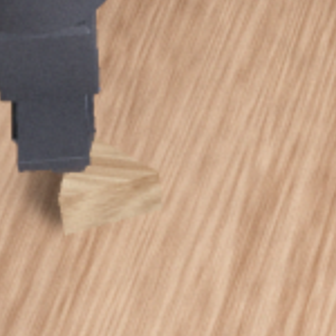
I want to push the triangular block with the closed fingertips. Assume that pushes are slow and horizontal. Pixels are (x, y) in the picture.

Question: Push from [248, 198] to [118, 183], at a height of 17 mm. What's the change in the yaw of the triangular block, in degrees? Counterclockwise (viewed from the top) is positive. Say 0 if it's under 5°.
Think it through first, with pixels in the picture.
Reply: In the picture, it goes mostly left.
The center of mass is at [100, 183].
The push's line passes through the center of mass.
Pushing left, through the center of mass, slides it with almost no turn.
Answer: 0
